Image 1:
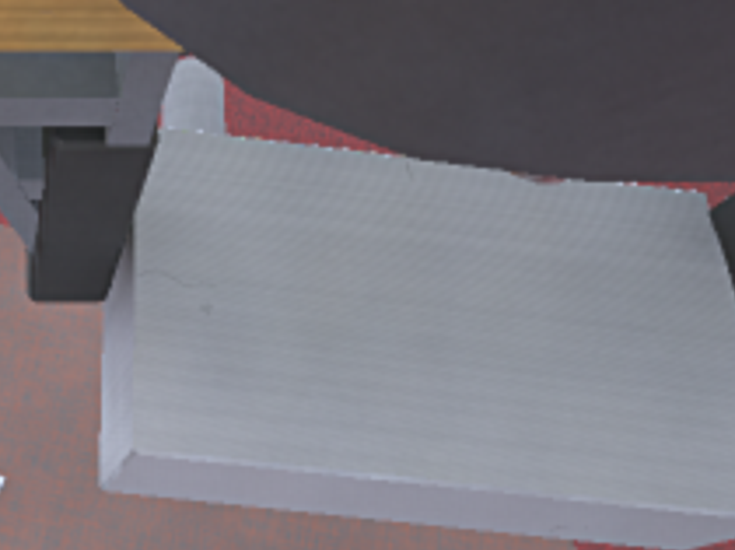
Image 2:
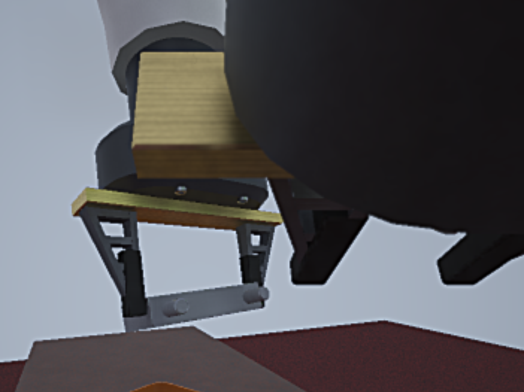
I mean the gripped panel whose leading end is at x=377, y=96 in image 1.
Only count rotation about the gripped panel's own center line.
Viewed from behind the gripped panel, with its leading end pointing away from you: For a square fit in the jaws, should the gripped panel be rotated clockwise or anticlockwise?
anticlockwise
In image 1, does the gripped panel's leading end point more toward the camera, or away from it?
away
